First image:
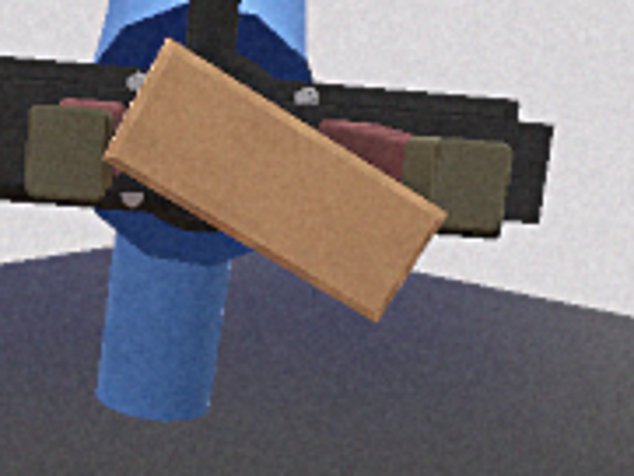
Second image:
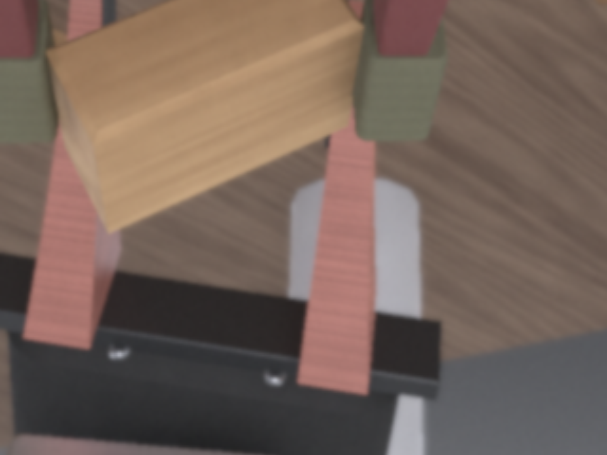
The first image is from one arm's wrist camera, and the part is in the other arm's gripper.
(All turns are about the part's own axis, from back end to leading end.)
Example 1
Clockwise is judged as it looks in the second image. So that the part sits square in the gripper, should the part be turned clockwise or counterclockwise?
Clockwise
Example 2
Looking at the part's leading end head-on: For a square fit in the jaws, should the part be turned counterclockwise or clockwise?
Counterclockwise
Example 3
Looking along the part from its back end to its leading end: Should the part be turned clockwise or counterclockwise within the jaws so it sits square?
Clockwise
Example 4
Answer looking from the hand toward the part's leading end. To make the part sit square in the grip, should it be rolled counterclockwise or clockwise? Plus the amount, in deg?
26.2° clockwise
